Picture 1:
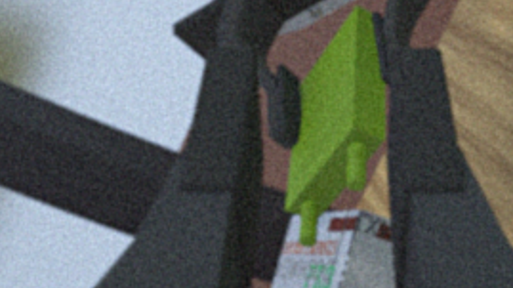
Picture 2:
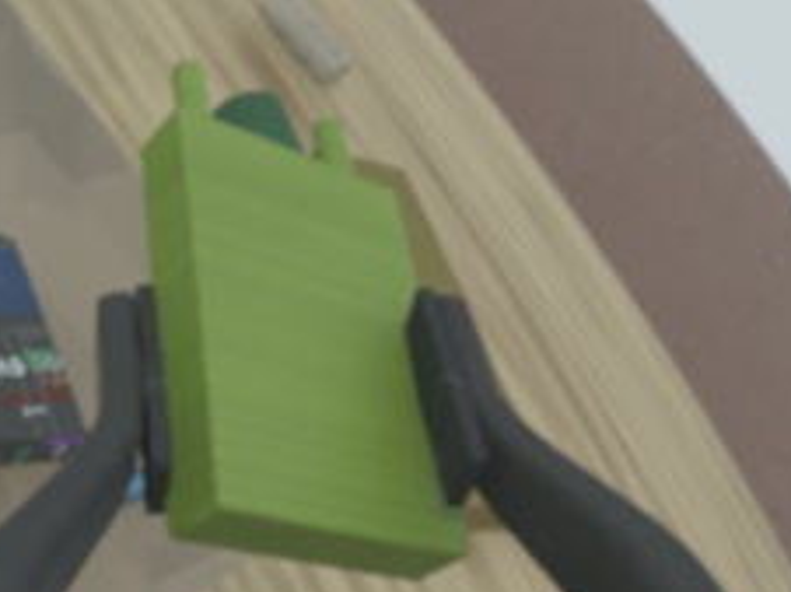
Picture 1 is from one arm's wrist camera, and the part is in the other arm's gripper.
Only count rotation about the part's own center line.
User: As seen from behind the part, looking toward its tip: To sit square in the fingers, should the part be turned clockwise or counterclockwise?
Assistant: counterclockwise

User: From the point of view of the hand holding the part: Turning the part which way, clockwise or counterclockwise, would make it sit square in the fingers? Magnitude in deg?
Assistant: counterclockwise, 26°

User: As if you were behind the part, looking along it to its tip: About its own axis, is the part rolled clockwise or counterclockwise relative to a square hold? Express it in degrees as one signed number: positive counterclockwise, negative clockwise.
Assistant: -26
